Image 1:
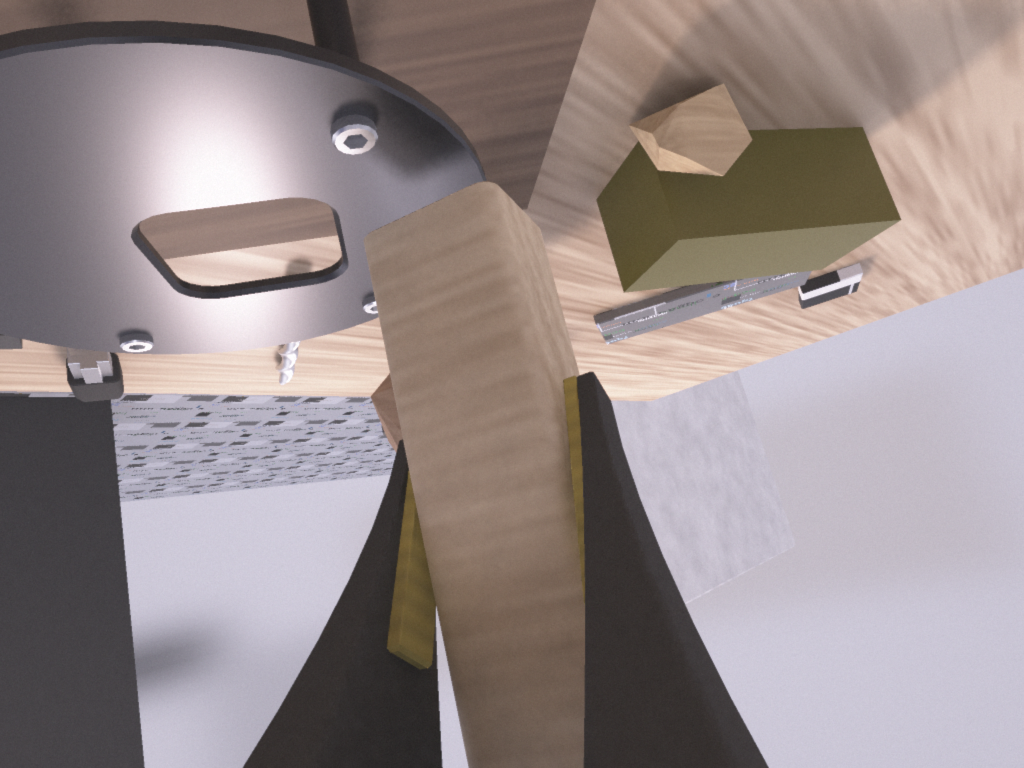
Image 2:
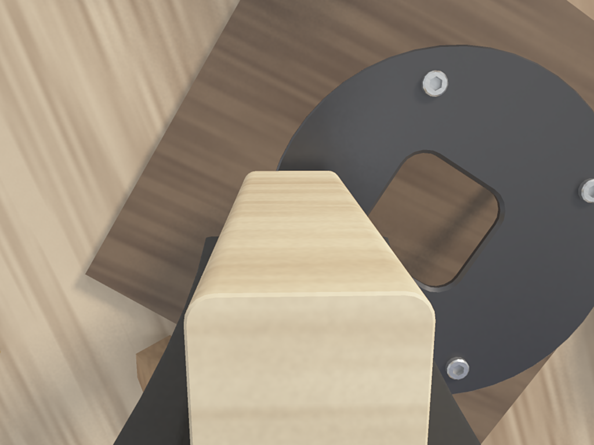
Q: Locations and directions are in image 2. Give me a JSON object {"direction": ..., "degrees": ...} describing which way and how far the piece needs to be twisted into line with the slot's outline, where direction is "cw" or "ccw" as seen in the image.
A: {"direction": "cw", "degrees": 32}

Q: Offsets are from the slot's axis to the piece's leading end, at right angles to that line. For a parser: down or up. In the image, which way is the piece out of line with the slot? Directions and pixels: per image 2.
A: up

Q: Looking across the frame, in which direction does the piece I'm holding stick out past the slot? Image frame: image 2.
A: To the left.

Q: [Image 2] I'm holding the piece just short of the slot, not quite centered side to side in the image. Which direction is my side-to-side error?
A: Leftward.
